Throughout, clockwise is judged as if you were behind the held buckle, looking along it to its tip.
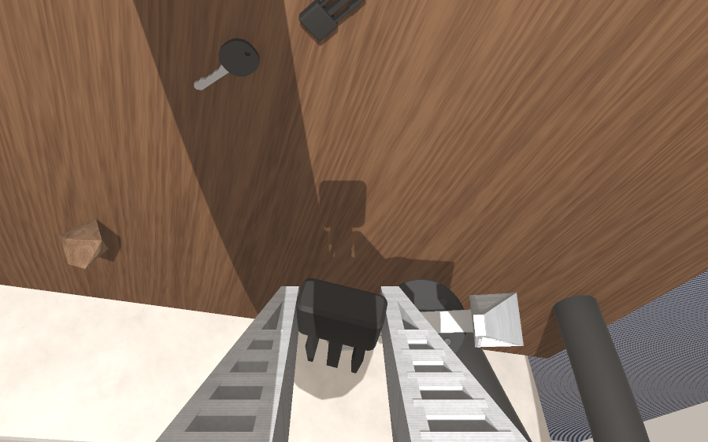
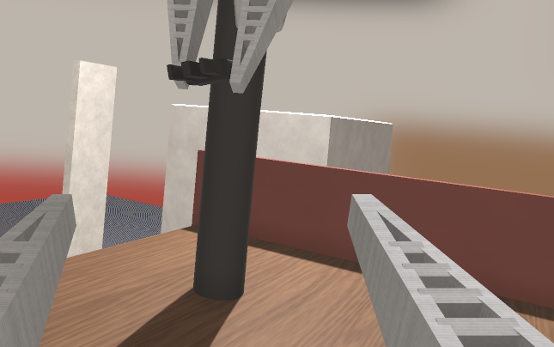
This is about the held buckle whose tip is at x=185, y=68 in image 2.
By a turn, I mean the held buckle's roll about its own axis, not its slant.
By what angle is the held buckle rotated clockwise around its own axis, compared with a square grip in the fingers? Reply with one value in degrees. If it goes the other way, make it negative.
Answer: 14
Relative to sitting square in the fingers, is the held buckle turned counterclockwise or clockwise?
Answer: Clockwise
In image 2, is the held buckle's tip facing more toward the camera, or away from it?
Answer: Toward
